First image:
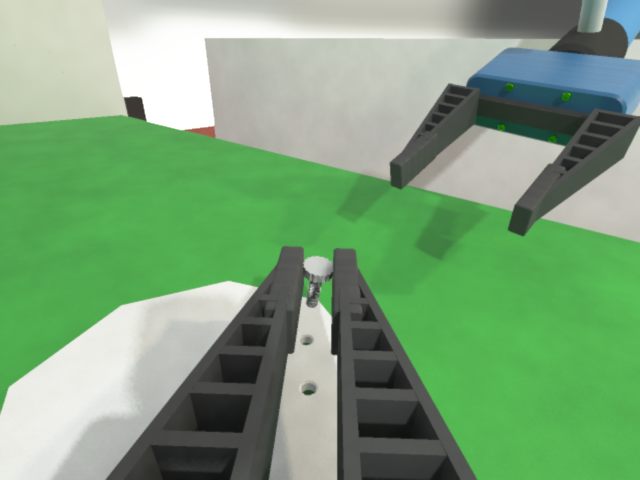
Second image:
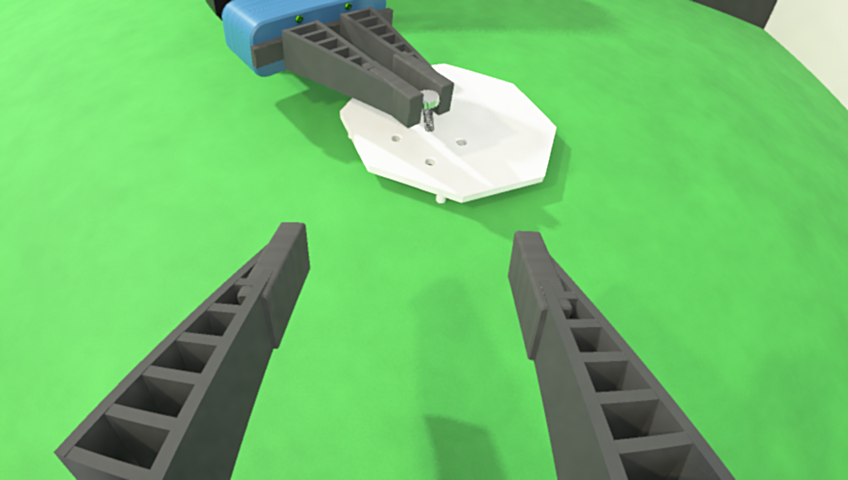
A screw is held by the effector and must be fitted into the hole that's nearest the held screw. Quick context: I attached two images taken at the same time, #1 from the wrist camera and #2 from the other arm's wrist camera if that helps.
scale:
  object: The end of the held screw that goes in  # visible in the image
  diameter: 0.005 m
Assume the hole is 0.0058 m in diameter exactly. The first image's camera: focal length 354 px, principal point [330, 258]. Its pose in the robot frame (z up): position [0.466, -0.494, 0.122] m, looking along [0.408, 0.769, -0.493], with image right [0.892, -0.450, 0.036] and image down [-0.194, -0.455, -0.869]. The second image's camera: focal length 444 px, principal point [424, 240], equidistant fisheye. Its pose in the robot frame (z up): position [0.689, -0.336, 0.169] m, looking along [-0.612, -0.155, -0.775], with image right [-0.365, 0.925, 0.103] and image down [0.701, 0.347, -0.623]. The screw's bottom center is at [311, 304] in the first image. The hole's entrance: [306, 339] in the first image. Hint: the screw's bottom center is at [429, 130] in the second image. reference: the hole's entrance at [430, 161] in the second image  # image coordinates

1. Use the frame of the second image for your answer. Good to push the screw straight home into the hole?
Not yet. Swing the screw's rear end 11° right, pivoting on its bottom. Move the screw 2.7 mm right and 0.5 mm away from the camera. Then push it straight in.
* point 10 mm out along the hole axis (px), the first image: [306, 322]
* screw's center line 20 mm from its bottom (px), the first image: [318, 266]
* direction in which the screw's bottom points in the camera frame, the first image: [-0.17, 0.78, 0.60]
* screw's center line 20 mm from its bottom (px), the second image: [426, 97]
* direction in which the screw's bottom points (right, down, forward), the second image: [0.09, 0.63, 0.77]
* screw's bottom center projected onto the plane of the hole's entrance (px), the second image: [425, 161]
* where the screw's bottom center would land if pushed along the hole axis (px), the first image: [311, 342]
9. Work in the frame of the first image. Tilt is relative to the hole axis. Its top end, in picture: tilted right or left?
right
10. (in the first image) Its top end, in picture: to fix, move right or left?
left
